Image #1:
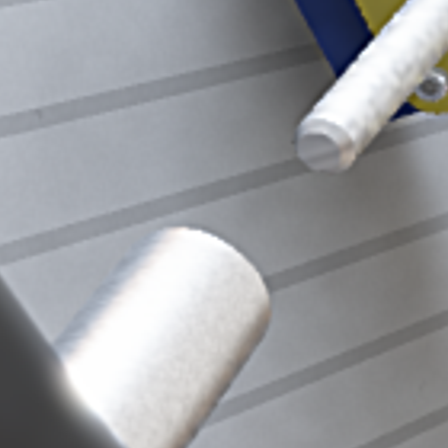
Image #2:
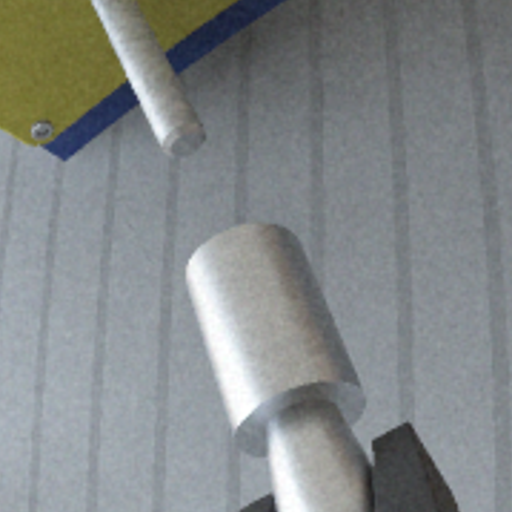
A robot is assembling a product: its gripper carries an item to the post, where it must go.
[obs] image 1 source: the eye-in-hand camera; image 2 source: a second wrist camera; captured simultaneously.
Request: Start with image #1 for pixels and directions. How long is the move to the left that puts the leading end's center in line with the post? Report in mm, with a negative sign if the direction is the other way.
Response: 0
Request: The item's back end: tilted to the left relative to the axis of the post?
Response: No
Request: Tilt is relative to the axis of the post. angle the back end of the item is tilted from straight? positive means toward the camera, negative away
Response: +9°
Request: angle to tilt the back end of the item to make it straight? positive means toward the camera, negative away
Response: -9°
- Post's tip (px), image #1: (318, 152)
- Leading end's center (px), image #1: (193, 295)
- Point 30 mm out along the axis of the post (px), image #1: (134, 365)
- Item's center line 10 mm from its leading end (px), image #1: (140, 366)
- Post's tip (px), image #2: (186, 145)
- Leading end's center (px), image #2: (244, 264)
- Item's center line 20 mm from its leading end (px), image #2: (295, 403)
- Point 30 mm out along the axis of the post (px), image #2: (274, 327)
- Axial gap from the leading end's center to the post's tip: 21 mm
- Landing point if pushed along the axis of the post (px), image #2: (185, 145)
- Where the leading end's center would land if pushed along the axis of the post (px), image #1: (317, 151)
